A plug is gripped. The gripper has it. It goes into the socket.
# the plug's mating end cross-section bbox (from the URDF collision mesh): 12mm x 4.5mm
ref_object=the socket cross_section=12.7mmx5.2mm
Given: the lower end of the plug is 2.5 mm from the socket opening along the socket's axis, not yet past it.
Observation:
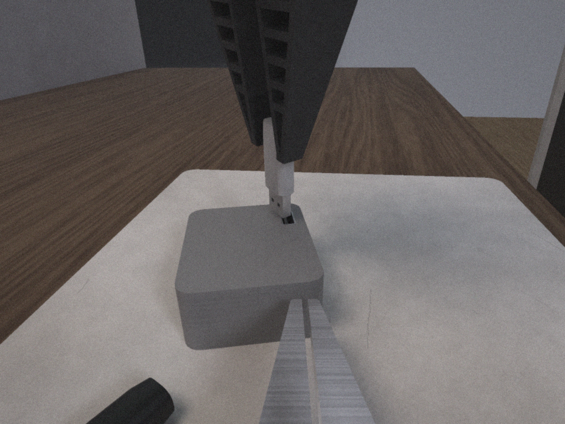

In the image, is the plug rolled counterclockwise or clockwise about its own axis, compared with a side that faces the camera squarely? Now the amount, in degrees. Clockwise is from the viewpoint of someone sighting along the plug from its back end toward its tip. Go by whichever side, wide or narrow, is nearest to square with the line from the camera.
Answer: 31° counterclockwise
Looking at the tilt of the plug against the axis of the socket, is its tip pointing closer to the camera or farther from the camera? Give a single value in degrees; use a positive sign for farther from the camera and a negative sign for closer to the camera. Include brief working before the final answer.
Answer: If it were straight, the plug would be seen about 64° from end-on
It's seen about 57° from end-on
Its back end leans 64 - 57 = 7° closer to the camera, so its tip points farther from the camera
Final answer: 7
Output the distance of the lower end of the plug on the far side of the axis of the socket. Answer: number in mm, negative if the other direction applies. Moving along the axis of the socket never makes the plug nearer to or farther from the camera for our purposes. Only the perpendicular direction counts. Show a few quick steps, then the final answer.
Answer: Tip at (279, 211), socket at (287, 217)
Gap along the axis ≈ 2.5 mm
Pushed straight in, it lands at (280, 216)
Its miss has a component of 1.7 px farther from the camera
Scale that way ≈ 0.97 px/mm
Offset = 1.7 / 0.97 = 1.8 mm
Final answer: 1.8
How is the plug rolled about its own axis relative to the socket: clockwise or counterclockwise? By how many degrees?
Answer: 25° counterclockwise
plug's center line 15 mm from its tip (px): (279, 183)
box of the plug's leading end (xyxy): [269, 204, 291, 218]
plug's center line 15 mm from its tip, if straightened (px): (279, 181)
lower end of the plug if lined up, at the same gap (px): (287, 212)
